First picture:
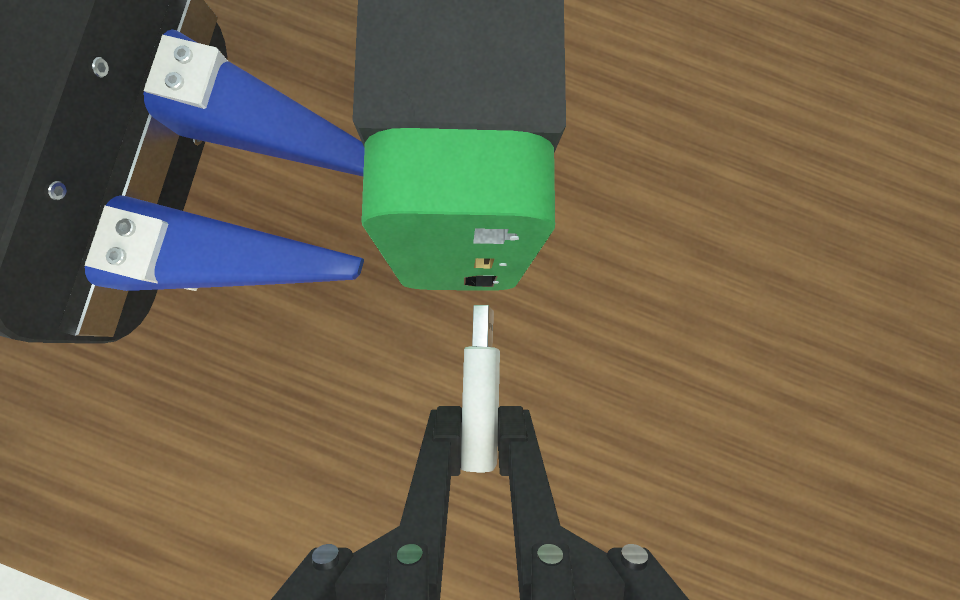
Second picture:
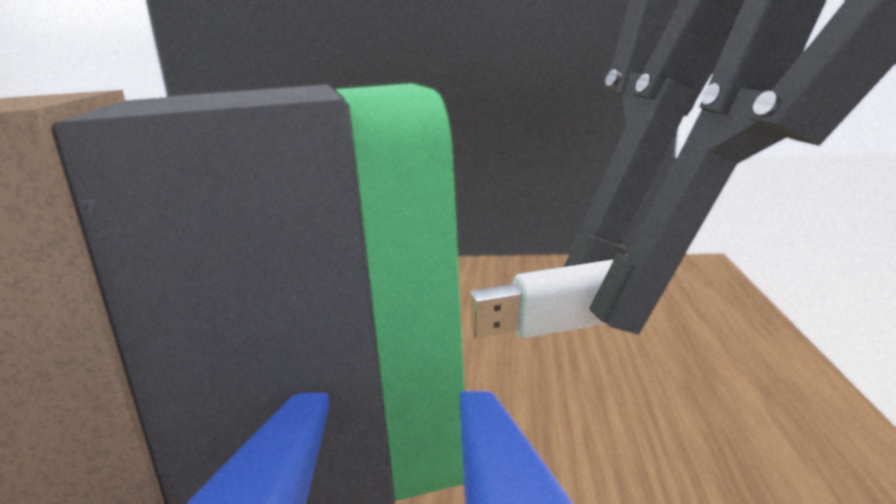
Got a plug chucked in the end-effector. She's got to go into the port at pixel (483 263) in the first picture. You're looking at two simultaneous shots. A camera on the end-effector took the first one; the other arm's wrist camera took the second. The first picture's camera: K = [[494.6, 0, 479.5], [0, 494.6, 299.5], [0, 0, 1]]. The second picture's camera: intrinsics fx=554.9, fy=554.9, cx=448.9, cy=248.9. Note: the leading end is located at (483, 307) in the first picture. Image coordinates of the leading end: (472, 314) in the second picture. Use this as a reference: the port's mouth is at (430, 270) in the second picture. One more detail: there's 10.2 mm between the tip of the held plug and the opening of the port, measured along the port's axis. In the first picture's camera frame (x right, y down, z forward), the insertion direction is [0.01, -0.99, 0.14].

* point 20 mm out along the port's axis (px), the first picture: (483, 337)
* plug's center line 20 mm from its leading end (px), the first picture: (481, 375)
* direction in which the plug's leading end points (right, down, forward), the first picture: [0.03, -0.99, 0.14]
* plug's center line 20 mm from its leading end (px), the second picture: (546, 302)
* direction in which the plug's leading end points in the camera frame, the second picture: [-0.97, 0.14, -0.21]
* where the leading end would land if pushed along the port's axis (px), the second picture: (433, 321)
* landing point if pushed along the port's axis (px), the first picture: (484, 273)

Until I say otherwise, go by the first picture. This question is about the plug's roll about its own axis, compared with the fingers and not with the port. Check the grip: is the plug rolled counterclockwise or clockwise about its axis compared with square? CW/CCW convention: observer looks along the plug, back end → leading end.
counterclockwise

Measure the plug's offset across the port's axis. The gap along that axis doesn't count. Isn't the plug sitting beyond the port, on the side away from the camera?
Yes

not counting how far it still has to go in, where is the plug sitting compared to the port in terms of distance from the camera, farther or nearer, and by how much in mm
farther, 14.1 mm

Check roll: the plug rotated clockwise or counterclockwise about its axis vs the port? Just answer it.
counterclockwise

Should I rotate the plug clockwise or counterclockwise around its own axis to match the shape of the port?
clockwise

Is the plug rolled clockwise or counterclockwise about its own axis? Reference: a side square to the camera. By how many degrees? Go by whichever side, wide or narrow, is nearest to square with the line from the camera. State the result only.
8° counterclockwise

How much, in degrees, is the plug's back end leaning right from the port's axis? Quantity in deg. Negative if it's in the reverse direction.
-1
